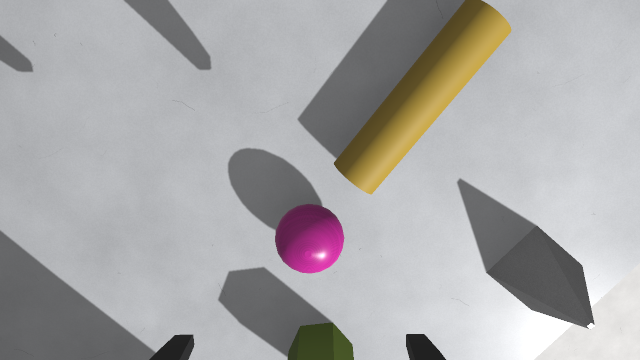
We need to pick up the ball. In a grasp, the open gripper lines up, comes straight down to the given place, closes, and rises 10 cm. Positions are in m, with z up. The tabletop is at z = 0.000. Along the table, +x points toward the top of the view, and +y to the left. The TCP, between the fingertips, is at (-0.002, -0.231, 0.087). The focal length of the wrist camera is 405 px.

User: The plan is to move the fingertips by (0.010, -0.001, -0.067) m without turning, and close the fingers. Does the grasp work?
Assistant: Yes
